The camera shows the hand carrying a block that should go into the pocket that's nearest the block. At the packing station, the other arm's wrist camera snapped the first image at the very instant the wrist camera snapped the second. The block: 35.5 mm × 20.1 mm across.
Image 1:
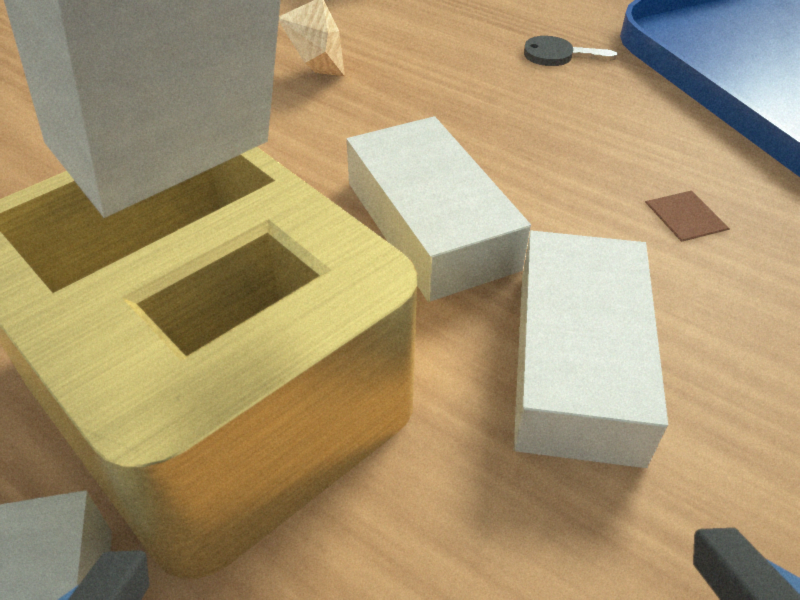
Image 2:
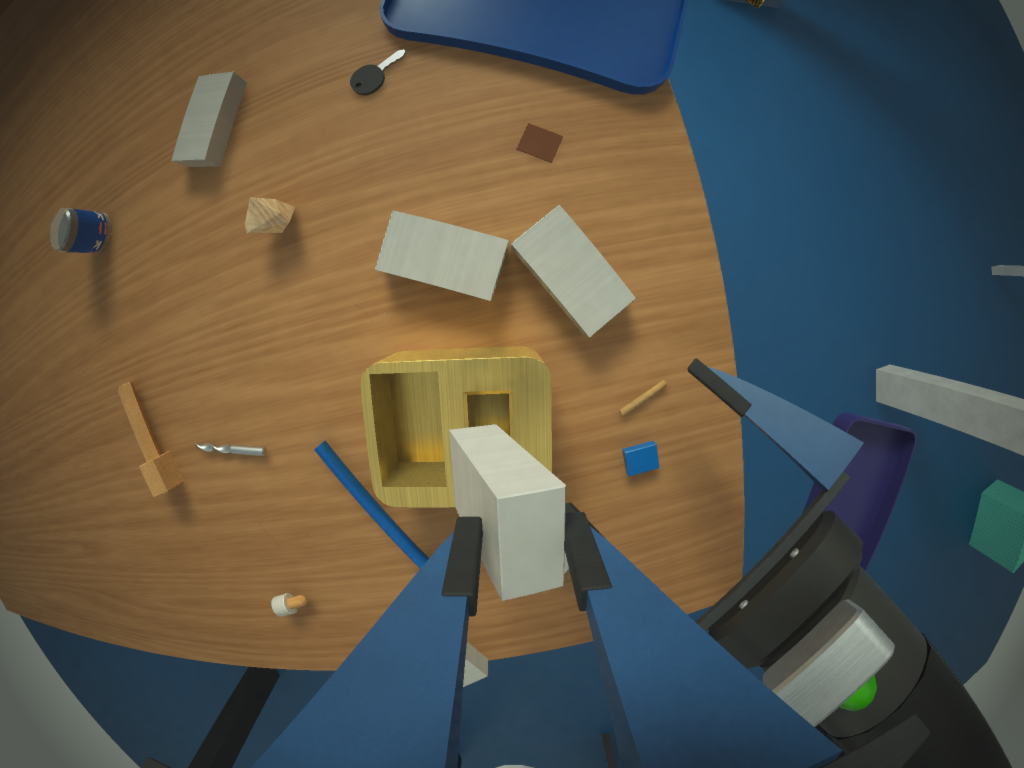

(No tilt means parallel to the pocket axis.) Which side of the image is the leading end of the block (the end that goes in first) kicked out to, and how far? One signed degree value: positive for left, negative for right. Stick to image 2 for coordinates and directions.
17°

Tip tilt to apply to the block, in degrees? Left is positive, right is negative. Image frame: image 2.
-17°

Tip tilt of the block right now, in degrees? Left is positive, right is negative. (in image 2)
+17°

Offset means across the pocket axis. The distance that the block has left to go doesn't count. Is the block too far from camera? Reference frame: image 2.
Yes

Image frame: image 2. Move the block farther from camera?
No

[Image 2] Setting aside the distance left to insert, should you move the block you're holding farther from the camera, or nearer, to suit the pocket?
Nearer

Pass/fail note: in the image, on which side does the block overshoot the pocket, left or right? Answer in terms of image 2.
Left

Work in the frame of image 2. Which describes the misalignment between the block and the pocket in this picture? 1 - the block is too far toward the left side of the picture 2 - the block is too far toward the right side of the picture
1

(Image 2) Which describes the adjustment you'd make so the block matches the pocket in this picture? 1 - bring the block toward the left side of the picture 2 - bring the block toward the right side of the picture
2

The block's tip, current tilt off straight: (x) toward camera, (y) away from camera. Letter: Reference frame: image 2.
y

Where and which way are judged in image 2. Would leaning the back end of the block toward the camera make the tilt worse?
Yes
